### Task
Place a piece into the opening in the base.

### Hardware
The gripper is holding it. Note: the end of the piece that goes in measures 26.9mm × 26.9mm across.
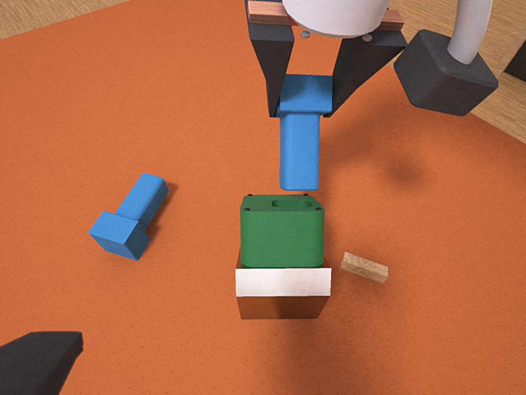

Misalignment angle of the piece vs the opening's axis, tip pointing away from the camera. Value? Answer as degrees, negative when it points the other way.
-2
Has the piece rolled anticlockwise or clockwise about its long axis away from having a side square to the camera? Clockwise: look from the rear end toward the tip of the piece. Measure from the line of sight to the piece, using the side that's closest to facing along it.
anticlockwise
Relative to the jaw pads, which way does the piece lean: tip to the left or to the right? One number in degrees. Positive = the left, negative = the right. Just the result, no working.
0
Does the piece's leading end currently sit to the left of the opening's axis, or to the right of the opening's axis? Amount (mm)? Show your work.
Tip at (298, 189), opening at (291, 203)
Gap along the axis ≈ 10.9 mm
Pushed straight in, it lands at (298, 202)
Its miss has a component of 6.9 px to the right
Scale that way ≈ 1.27 px/mm
Offset = 6.9 / 1.27 = 5.4 mm
Answer: right, 5.4 mm
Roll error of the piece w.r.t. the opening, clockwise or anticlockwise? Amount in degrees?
anticlockwise, 8 degrees
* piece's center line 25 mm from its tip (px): (298, 157)
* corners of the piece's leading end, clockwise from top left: (280, 187), (308, 187), (318, 190), (286, 191)
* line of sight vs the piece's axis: 84 degrees
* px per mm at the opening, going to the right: 1.3
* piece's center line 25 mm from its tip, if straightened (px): (298, 157)
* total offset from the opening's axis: 6.5 mm
